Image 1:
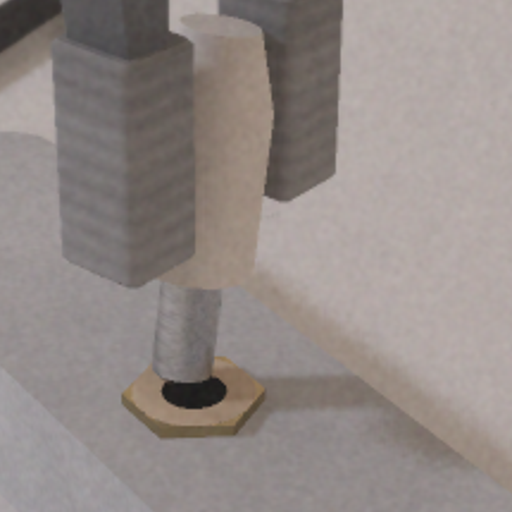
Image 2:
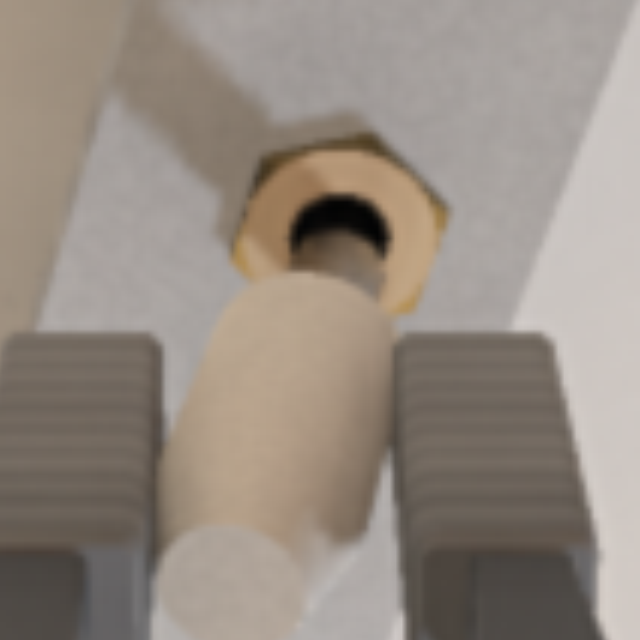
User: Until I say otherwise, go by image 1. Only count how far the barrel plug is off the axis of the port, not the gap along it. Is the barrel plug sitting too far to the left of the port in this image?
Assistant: Yes
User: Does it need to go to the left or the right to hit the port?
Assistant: right
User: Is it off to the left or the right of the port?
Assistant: left
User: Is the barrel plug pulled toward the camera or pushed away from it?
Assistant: pushed
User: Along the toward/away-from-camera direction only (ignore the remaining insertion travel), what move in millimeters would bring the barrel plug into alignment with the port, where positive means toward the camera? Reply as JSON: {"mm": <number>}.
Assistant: {"mm": 1}
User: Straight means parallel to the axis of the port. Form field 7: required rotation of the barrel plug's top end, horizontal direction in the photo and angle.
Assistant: Left, 6°
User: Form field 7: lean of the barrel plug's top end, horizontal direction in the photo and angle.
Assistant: Right, 6°
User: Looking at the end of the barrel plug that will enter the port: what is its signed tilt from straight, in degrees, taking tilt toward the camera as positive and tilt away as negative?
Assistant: 8°
